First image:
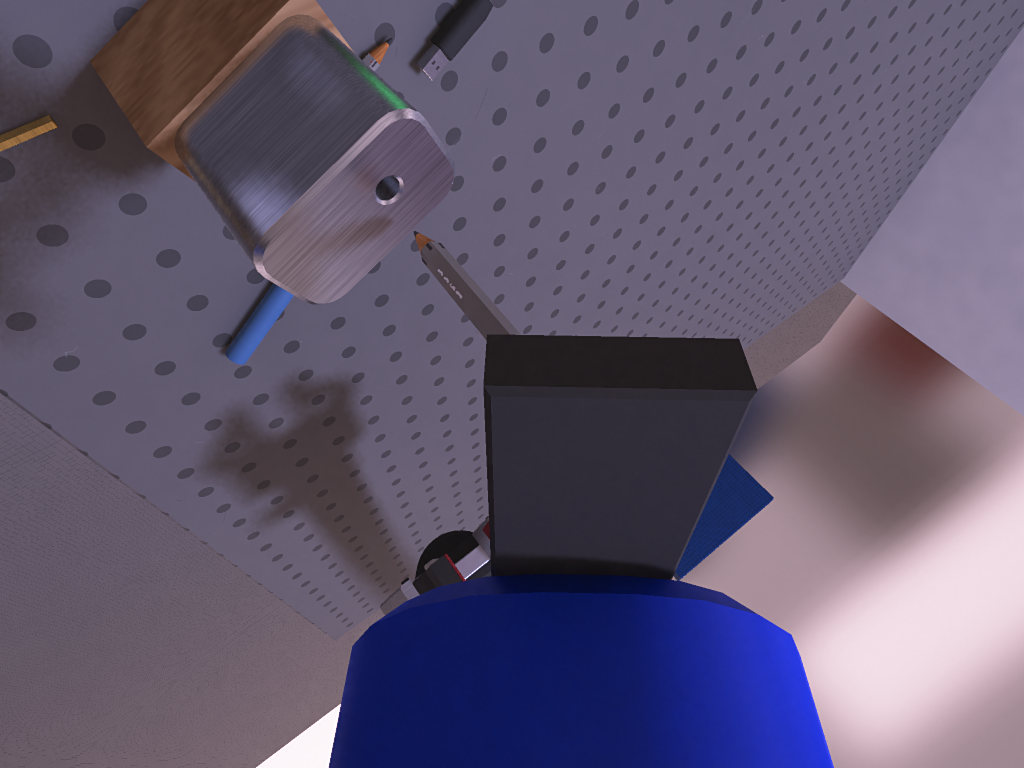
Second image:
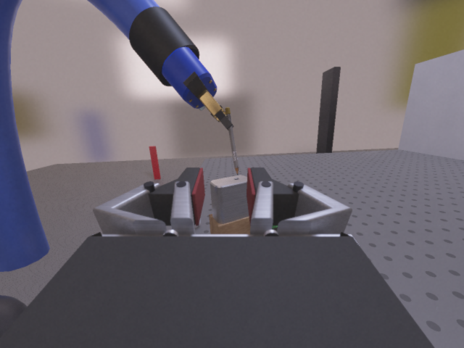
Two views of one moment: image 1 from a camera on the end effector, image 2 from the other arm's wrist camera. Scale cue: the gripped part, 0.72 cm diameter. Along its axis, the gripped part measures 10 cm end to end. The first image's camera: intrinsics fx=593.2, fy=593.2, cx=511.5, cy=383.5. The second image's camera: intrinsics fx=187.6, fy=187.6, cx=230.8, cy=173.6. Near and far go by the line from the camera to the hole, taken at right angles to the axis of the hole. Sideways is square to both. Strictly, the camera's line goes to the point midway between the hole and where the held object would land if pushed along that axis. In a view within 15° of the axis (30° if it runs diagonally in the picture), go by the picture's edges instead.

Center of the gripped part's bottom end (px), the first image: (414, 231)
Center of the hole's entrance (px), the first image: (389, 190)
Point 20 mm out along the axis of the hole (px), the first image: (427, 231)
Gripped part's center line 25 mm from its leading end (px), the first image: (452, 277)
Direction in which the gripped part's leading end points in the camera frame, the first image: [-0.50, -0.63, 0.59]
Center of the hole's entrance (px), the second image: (236, 178)
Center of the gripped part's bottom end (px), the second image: (237, 175)
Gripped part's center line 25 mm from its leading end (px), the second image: (235, 158)
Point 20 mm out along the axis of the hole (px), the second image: (236, 166)
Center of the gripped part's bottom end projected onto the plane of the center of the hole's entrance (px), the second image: (237, 180)
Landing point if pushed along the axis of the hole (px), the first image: (399, 215)
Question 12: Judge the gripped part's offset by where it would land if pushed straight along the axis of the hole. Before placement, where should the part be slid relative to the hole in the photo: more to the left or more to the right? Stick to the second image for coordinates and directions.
It should be slid more to the left.
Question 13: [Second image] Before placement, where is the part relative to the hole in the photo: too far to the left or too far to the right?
It's too far to the right.
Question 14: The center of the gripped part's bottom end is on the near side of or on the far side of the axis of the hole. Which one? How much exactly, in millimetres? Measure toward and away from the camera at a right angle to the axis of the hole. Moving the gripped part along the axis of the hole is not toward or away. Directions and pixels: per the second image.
9.8 mm to the near side
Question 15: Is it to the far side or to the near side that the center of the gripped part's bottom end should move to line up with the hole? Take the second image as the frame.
Far side
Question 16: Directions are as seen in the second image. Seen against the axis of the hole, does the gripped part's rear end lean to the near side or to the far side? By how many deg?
9.5° to the far side
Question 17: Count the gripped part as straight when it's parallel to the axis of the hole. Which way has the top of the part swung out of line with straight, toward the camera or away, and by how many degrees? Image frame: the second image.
Away from the camera, 9.5°
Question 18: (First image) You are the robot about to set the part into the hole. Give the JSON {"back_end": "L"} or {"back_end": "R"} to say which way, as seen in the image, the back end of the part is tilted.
{"back_end": "L"}
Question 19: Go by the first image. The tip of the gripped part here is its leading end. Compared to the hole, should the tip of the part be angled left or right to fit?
Left.
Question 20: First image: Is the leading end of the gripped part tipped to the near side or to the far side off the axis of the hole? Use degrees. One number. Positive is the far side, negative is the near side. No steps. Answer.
11.5
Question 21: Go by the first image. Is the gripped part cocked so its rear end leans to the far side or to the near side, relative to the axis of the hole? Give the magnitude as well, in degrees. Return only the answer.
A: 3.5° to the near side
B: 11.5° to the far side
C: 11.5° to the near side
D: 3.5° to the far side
C
